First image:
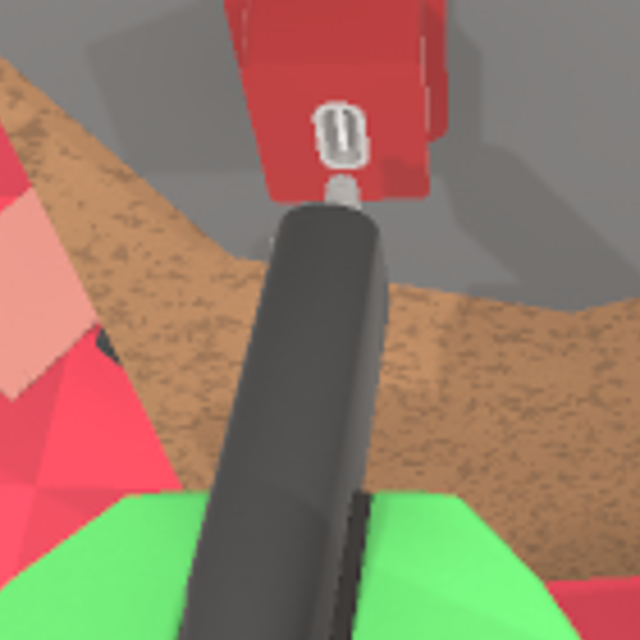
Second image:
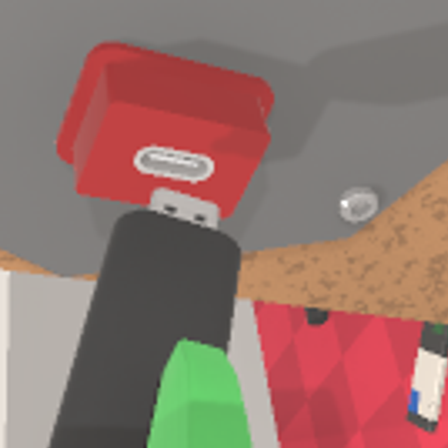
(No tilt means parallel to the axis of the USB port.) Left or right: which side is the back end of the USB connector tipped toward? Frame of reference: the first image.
Left
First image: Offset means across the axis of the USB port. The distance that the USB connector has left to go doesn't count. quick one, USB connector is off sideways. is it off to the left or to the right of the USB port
to the right
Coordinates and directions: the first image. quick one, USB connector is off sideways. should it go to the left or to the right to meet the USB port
to the left
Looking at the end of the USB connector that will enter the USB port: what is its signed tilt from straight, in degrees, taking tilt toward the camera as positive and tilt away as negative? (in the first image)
-14°
